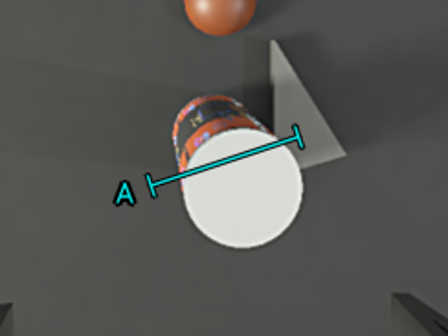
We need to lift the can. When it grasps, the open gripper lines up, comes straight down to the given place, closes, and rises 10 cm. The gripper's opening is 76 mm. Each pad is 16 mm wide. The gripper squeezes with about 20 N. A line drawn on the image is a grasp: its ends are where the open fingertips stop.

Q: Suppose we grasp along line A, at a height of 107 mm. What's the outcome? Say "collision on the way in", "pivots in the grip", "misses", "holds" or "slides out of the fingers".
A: holds
